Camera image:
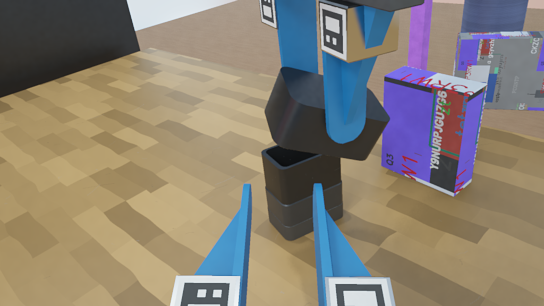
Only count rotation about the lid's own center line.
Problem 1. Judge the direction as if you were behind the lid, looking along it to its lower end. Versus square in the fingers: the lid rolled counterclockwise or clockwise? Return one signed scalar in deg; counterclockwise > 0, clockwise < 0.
-10
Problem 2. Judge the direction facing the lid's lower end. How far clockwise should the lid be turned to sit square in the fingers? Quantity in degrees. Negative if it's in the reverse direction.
10
